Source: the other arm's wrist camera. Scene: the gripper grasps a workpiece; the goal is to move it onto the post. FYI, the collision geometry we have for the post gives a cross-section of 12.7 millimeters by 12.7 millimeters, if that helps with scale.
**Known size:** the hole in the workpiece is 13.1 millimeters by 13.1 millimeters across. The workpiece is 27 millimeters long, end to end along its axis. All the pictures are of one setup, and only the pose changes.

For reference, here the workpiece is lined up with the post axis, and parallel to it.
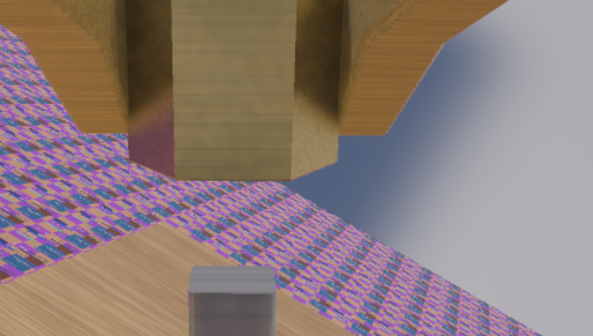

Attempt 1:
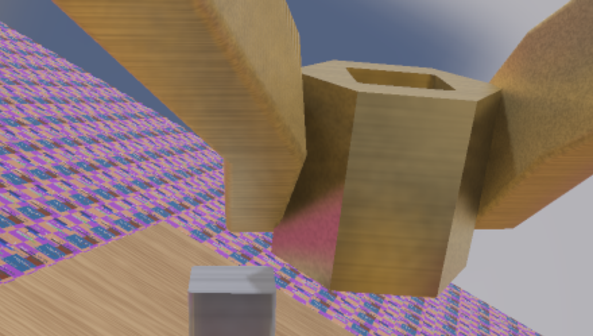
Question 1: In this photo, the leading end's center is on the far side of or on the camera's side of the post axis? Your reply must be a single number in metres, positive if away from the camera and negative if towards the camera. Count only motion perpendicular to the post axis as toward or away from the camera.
+0.0030

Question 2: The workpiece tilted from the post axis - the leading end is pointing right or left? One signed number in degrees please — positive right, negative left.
-4

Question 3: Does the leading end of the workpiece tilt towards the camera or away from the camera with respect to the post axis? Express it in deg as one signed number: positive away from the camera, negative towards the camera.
+4

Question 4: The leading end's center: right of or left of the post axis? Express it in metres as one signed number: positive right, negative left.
+0.0203
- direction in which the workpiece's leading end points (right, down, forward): [-0.08, 0.89, 0.44]

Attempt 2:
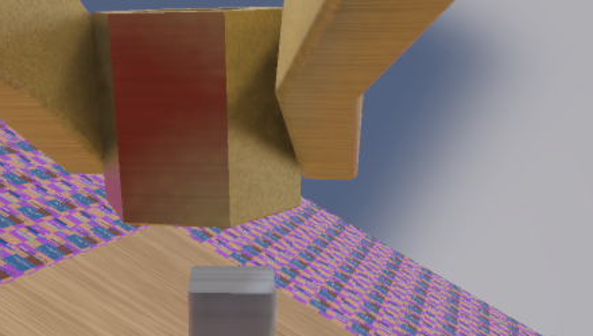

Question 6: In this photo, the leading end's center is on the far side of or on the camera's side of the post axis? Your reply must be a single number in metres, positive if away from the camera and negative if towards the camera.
+0.0019

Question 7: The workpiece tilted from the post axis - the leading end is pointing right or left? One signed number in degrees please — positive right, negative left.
+2

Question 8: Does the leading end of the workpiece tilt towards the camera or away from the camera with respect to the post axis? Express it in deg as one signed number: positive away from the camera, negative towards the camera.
0

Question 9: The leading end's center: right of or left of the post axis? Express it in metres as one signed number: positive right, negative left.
-0.0046
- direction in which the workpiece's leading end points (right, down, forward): [0.02, 0.92, 0.38]

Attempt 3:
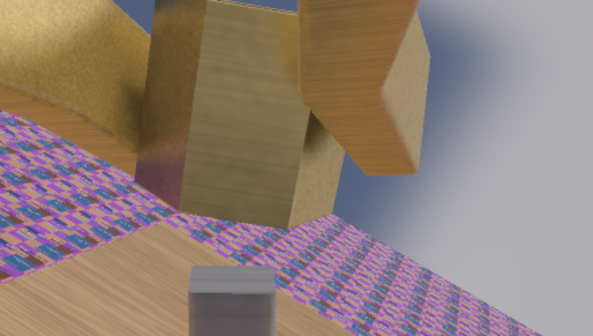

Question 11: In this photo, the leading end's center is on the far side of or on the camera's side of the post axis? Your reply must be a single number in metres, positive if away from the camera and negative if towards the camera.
+0.0027

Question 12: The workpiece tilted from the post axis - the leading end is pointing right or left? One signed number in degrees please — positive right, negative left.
-9

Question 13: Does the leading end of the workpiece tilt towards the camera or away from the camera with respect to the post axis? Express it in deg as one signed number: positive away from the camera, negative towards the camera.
0

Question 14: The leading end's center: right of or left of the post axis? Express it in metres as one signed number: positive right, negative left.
+0.0001
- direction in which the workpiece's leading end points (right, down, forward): [-0.16, 0.91, 0.38]

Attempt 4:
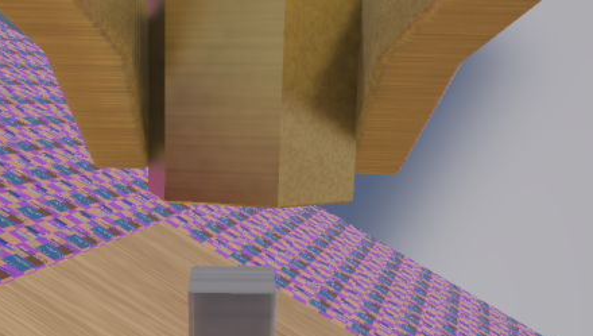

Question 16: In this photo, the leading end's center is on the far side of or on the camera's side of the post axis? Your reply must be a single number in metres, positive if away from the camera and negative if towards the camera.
-0.0039

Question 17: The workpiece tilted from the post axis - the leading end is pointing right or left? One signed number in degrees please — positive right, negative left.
-1

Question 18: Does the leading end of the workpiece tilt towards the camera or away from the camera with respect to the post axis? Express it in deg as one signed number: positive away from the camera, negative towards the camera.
-8

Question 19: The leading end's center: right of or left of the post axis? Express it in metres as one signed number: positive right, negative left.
+0.0020
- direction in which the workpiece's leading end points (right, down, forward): [-0.02, 0.97, 0.25]

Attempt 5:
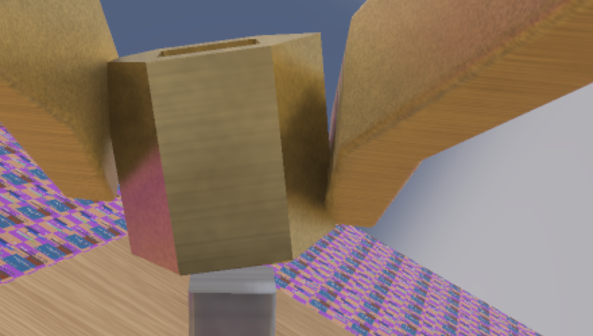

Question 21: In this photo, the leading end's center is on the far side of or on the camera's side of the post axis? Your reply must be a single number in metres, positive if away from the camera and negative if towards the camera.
-0.0031

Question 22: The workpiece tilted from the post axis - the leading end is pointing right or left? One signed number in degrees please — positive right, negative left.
+8

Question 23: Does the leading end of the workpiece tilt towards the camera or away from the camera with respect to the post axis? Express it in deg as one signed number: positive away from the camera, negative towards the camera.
0

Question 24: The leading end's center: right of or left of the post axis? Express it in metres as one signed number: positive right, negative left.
+0.0002
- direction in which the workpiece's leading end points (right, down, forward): [0.12, 0.92, 0.38]

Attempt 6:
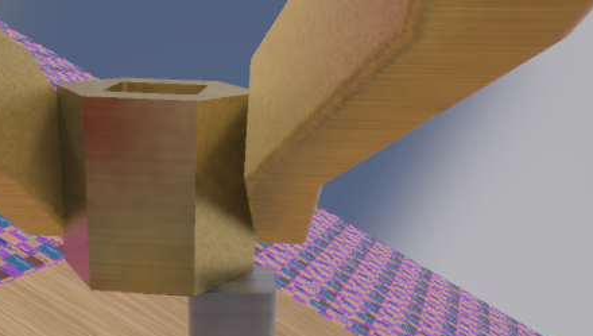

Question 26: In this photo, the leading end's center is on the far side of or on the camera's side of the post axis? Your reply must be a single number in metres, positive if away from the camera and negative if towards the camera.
+0.0048

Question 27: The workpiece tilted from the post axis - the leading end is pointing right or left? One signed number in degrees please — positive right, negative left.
-1

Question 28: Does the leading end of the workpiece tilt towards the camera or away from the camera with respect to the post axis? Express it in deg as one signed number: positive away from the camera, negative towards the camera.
0

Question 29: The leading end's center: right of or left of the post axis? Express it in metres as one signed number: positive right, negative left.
-0.0112
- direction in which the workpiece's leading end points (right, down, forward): [-0.03, 0.92, 0.38]

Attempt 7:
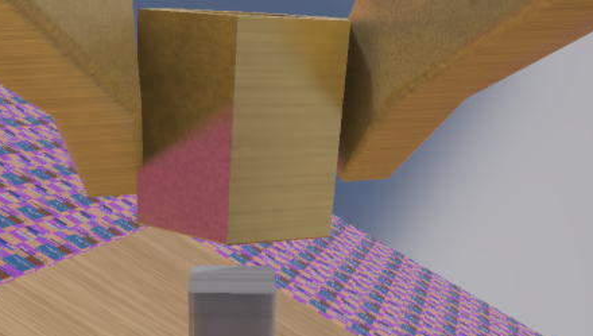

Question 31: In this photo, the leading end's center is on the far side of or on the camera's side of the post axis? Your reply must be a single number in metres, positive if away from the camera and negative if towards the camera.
-0.0045

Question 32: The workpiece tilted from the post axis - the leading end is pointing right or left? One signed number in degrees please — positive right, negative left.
-2

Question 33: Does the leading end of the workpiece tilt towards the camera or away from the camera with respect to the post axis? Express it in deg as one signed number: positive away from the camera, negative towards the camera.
0

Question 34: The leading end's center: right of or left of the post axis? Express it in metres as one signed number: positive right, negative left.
+0.0007
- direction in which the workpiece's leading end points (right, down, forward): [-0.05, 0.93, 0.38]
